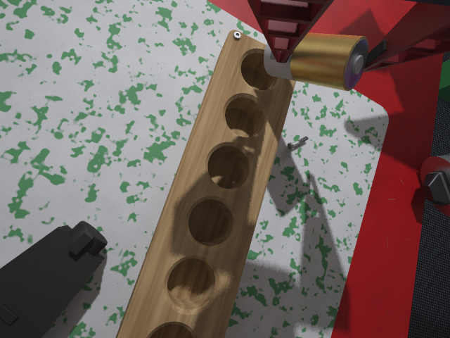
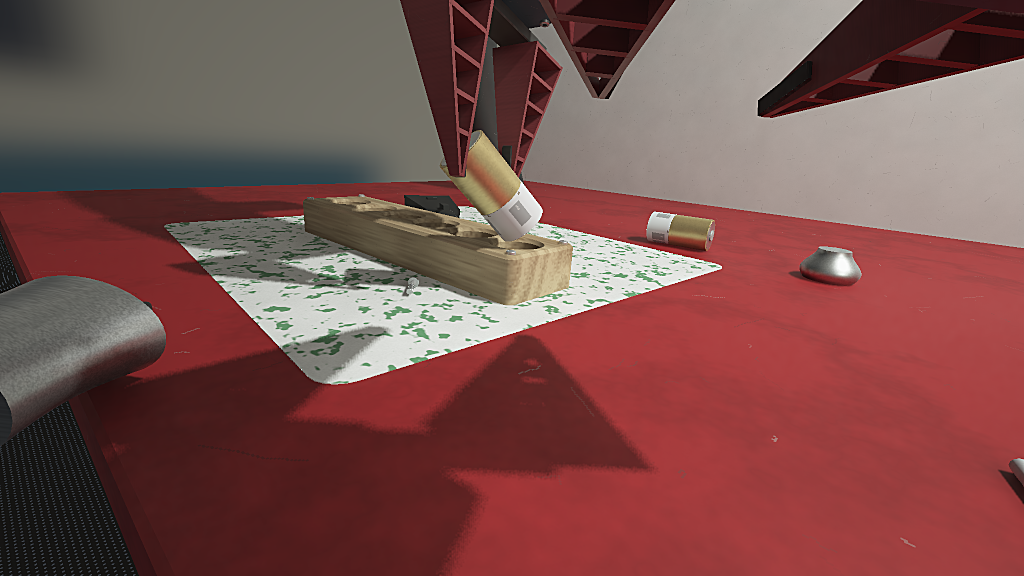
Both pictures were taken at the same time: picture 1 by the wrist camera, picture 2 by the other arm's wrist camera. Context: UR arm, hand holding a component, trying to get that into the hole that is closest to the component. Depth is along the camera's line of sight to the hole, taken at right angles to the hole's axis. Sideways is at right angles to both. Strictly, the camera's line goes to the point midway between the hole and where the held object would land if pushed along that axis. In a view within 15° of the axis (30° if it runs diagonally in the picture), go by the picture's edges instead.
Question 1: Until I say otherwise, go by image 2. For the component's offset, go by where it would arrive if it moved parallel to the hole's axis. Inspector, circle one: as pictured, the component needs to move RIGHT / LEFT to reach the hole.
Left
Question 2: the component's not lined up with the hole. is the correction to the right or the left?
to the left
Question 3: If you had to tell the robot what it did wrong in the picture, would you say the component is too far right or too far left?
I'd say it's too far right.
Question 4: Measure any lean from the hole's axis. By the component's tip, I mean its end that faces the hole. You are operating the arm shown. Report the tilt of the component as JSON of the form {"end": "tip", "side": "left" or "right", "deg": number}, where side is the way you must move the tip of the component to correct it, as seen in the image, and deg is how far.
{"end": "tip", "side": "left", "deg": 39}
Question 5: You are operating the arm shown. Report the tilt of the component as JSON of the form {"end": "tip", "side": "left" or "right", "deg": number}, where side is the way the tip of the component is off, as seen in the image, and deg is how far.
{"end": "tip", "side": "right", "deg": 39}
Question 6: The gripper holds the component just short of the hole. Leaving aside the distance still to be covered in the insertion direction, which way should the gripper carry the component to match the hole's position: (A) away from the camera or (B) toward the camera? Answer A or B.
A
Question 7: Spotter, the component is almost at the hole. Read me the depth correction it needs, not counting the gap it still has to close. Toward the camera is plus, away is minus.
-7.0 mm
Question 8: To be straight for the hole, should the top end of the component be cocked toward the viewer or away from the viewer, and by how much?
Away from the viewer, 22°
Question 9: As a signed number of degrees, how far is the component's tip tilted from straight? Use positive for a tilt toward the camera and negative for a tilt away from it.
-22°
